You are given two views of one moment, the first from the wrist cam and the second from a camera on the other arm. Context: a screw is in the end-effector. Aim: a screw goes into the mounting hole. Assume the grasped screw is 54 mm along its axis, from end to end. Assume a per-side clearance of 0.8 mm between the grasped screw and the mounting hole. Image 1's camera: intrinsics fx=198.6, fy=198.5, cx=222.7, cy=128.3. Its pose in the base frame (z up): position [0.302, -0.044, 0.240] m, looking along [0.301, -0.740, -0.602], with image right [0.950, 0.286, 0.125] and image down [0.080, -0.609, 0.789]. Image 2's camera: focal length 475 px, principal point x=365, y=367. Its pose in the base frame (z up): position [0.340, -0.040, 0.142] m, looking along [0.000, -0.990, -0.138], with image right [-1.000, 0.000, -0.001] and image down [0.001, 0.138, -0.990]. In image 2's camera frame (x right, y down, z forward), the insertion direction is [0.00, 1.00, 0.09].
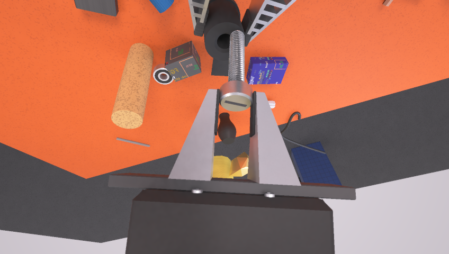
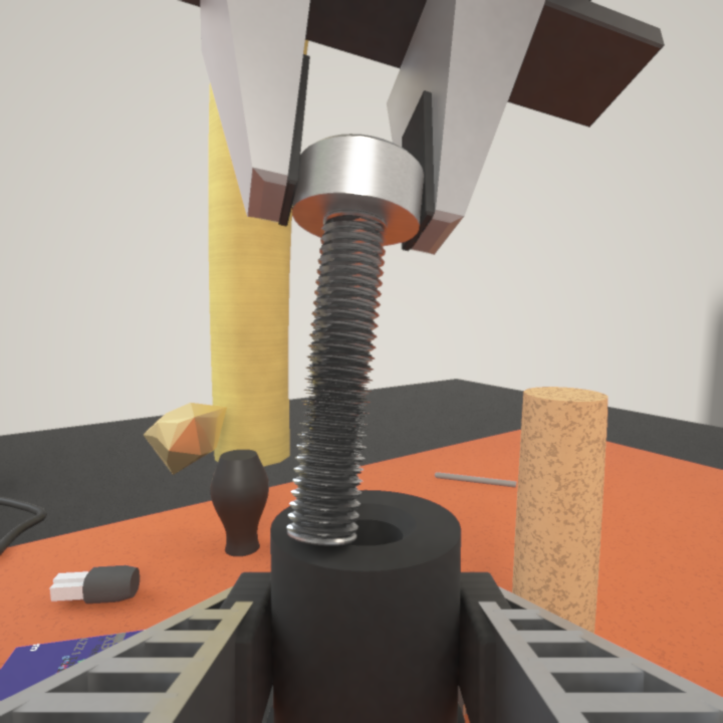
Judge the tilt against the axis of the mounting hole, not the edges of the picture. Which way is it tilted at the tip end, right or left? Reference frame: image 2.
left

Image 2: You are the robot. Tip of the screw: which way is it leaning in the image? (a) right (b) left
b

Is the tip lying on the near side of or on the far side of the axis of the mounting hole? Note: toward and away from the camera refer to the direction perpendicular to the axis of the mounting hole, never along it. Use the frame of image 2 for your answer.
near side

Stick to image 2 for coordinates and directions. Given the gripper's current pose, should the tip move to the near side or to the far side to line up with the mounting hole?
far side

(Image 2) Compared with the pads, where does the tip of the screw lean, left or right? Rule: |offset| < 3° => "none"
none

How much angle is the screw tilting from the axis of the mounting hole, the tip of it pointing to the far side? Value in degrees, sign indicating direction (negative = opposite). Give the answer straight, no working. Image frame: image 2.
-11

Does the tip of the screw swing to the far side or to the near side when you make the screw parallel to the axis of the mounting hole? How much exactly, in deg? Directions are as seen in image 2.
far side, 11°
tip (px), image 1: x=237, y=36
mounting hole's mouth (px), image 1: x=225, y=43
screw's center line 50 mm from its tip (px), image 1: x=235, y=97
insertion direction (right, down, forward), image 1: [-0.11, -0.81, 0.57]
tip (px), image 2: x=321, y=536
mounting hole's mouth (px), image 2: x=365, y=522
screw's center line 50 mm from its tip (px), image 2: x=358, y=195
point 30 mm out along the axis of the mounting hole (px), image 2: x=365, y=328
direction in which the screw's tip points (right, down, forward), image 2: [-0.10, 0.99, -0.11]
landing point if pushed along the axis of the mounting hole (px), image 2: x=321, y=544
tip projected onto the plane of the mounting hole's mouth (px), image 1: x=237, y=35
